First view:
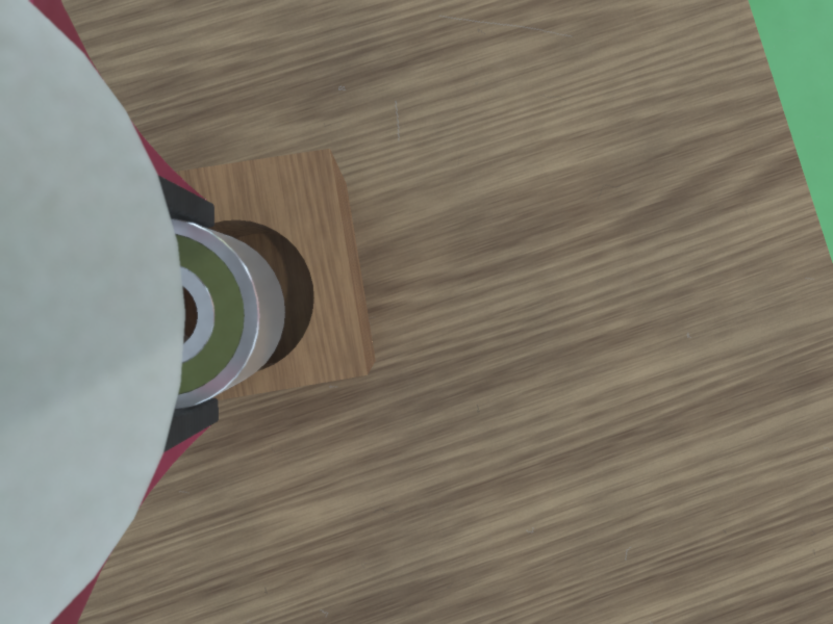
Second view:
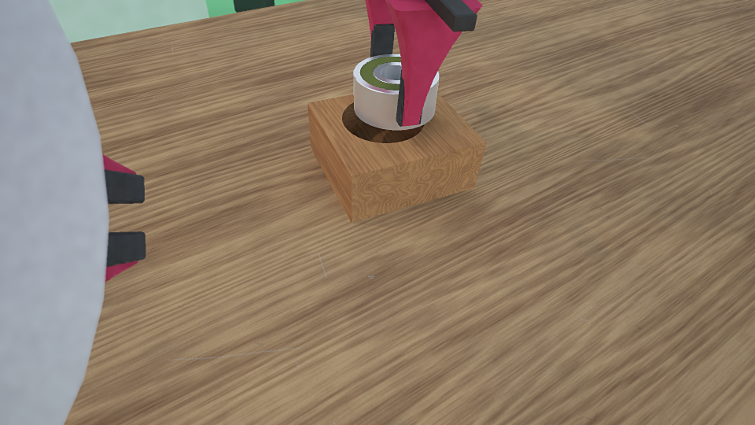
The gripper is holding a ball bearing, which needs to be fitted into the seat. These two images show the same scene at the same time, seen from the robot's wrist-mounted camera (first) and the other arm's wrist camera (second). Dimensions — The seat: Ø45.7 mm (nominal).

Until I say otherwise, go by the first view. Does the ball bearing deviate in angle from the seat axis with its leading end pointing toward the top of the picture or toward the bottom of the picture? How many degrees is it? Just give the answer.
Up, 2°
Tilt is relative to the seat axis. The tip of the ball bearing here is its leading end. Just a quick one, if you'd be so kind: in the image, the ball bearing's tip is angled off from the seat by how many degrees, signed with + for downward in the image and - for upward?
-2°
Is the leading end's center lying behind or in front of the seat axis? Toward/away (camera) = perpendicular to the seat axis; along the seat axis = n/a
Behind
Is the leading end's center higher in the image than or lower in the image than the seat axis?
Lower
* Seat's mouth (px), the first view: (236, 297)
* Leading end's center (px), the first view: (204, 311)
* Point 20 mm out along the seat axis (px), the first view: (200, 294)
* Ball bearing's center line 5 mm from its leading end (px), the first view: (195, 312)
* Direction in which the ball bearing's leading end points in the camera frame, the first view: [-0.05, -0.03, 1.00]
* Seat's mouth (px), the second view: (383, 118)
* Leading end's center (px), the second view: (394, 107)
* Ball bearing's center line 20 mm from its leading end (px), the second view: (396, 74)
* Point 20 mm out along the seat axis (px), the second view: (385, 85)
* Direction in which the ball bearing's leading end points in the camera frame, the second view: [-0.02, 0.72, 0.69]
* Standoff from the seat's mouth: 0.0035 m
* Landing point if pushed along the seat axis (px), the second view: (394, 113)
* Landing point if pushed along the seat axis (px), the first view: (210, 311)
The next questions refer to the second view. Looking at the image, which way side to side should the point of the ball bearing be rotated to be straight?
Left
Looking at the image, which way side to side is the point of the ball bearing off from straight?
Right
